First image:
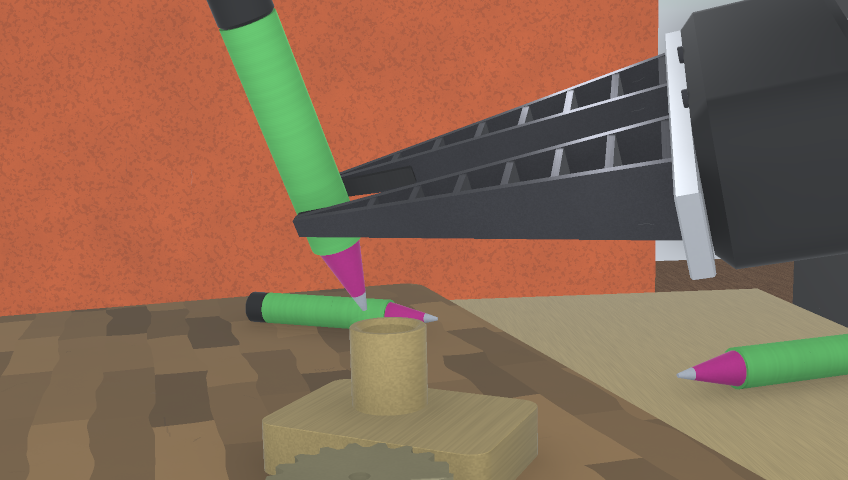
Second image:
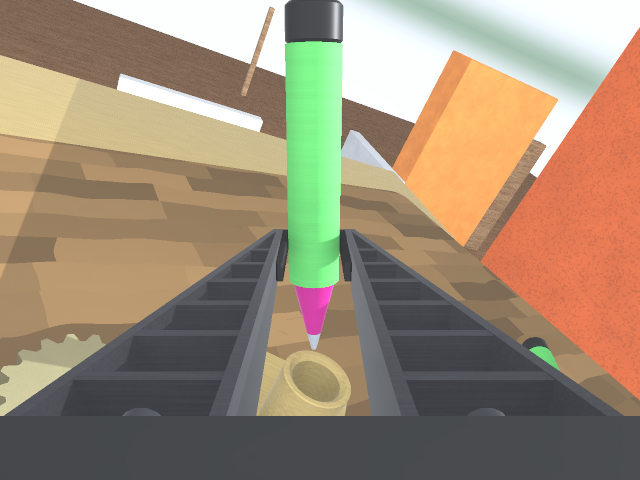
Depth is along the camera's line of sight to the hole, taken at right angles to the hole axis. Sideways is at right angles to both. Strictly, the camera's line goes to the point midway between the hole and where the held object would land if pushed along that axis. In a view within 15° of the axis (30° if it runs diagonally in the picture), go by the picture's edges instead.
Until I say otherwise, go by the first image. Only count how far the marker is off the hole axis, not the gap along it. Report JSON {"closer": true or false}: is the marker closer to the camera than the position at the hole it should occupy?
{"closer": true}
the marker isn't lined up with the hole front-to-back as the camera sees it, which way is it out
forward, toward the camera
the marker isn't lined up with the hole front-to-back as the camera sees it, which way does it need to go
back, away from the camera
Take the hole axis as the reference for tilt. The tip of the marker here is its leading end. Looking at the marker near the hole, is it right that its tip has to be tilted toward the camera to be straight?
Yes
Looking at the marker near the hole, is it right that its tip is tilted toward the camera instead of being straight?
No
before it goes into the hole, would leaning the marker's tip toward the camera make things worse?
no
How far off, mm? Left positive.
7.9 mm
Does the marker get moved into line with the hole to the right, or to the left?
right
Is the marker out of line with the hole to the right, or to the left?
left
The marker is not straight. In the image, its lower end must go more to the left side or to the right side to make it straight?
left
